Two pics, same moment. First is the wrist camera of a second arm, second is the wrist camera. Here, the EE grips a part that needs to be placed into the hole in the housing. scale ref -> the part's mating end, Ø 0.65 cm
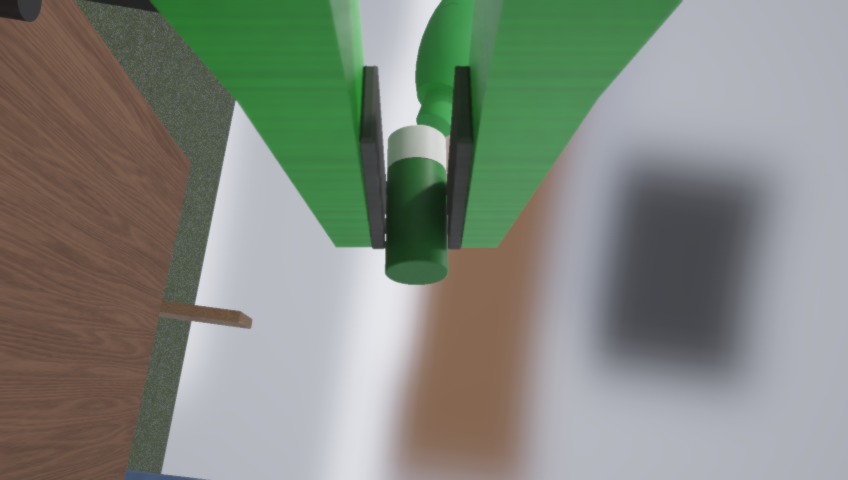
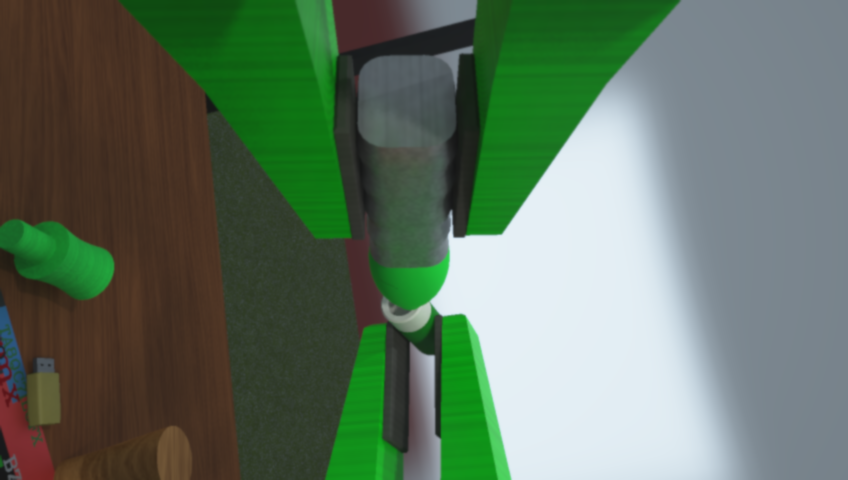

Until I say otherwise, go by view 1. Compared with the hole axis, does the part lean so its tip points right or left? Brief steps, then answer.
Tip at [433, 126]
20 mm back along its center line: [467, 38]
If it were straight, that would be at [432, 33]
The difference has a component of 34.5 px right
At about 5.57 px/mm, that's 34.5 / 5.57 = 6.2 mm
Its tail end leans asin(6.2 / 20) = 18° that way, so its tip points left
Final answer: left
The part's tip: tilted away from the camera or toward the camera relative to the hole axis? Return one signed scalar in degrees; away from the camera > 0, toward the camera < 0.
0
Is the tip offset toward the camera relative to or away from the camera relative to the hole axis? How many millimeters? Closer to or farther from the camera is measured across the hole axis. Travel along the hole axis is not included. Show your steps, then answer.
View 1: tip at [433, 126], hole at [416, 140]
View 2: tip at [410, 296], hole at [401, 301]
Let g be the gap along the axis, d the offset away from view 1's camera, and s the offset to the right in view 1
s ≈ 2.9 mm
In view 1 it looks 2.3 mm out along the axis: 0.83 g - 0.55 d + 0.01 s = 2.3
In view 2 it looks -0.5 mm out along the axis: 0.49 g + 0.68 d - 0.55 s = -0.5
Solving: g = 2.6 mm, d = -0.2 mm
Final answer: toward, 0.2 mm
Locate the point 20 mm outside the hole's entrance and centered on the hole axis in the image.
[416, 46]
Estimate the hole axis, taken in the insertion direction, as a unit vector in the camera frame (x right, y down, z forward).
[0.00, 0.91, -0.42]
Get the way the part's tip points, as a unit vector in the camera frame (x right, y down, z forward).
[-0.31, 0.86, -0.40]
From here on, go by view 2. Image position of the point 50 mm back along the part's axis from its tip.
[407, 160]
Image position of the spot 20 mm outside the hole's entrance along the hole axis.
[366, 263]
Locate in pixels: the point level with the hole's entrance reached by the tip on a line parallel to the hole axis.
[413, 301]
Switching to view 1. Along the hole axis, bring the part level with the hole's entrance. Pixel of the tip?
[433, 139]
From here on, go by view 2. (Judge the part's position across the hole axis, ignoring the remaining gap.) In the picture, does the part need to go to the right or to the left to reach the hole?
It needs to go to the left.
